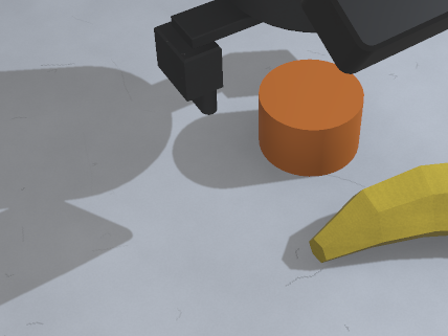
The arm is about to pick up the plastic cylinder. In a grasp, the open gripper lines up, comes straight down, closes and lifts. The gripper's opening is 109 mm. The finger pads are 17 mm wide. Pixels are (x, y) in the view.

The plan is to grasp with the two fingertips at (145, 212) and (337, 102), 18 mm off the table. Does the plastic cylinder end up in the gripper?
No.
